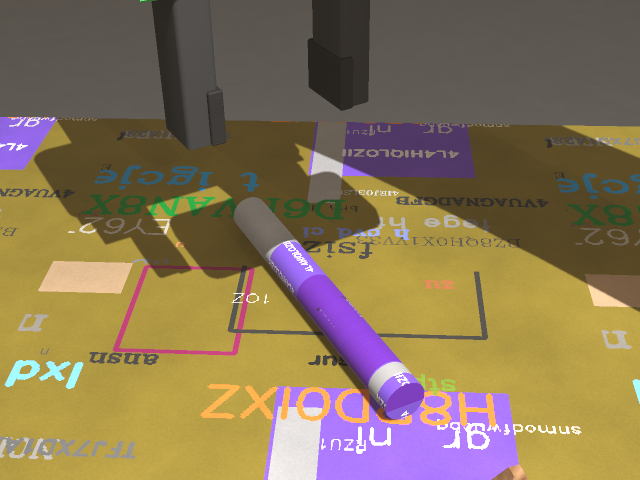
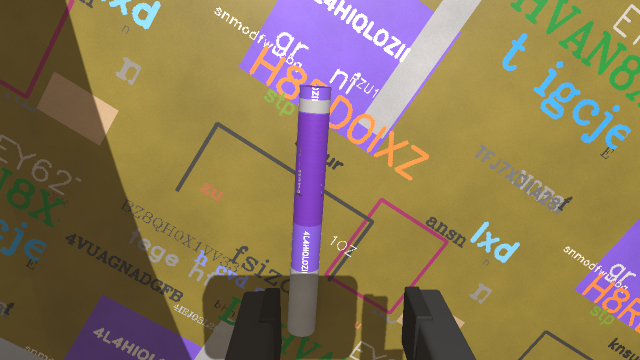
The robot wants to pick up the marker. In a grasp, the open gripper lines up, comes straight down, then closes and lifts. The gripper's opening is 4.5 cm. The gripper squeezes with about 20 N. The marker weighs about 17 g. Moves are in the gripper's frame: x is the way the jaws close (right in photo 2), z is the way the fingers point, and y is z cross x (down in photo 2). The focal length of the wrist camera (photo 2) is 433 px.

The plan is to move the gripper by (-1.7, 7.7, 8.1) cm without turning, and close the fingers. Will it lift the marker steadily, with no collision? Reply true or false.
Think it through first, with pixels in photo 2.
Open fingertips: (266, 349) and (341, 349)
Their height above the table: 0.8 cm
Way in: clear.
Between the pads: nothing. They close 0.4 cm to the side of it.
Answer: false
